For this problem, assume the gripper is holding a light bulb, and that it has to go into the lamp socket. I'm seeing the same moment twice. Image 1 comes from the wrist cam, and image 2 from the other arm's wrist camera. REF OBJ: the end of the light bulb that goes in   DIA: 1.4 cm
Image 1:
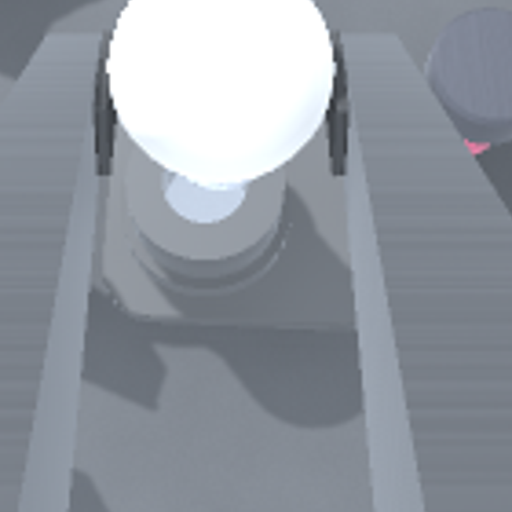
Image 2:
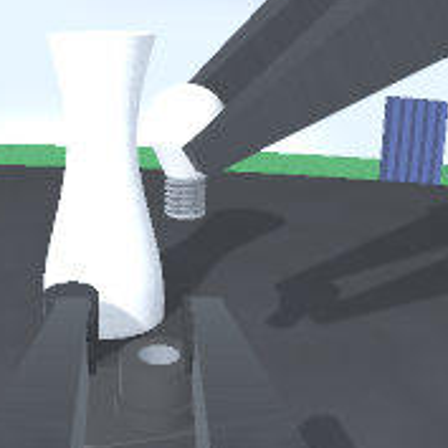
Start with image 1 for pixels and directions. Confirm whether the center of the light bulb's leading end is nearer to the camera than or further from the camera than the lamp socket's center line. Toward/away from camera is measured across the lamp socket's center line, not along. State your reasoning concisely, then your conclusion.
Image 1: leading end at (221,145), lamp socket at (204,181)
Image 2: leading end at (184,213), lamp socket at (159,354)
Let g be the gap along the axis, d the offset away from image 1's camera, and s the offset to the right in image 1
s ≈ 2.7 mm
In image 1 it looks 5.0 mm out along the axis: 0.28 g + 0.96 d - 0.02 s = 5.0
In image 2 it looks 47.8 mm out along the axis: 0.89 g - 0.17 d + 0.43 s = 47.8
Solving: g = 50.6 mm, d = -9.5 mm
=> Nearer
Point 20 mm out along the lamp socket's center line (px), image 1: (203,147)
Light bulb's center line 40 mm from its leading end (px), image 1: (221,39)
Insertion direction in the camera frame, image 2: [-0.01, 0.91, 0.41]
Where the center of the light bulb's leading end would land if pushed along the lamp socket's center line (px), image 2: (180,347)
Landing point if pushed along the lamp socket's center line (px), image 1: (221,232)
